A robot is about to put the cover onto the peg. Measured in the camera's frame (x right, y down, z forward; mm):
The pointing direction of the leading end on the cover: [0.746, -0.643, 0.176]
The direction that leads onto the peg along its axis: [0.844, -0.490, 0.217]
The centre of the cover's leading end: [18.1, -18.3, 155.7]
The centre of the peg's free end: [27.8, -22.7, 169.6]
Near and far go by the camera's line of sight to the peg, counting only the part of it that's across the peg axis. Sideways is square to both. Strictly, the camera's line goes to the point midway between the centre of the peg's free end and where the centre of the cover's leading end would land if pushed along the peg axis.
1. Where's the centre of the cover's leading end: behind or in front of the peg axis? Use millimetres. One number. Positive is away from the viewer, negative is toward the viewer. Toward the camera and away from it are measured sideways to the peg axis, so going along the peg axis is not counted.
-11.2
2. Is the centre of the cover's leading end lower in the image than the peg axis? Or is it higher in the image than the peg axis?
Higher
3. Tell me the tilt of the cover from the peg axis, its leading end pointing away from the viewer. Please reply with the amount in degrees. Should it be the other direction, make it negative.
-2
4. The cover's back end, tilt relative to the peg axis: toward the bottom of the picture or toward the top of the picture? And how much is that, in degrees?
11 deg down
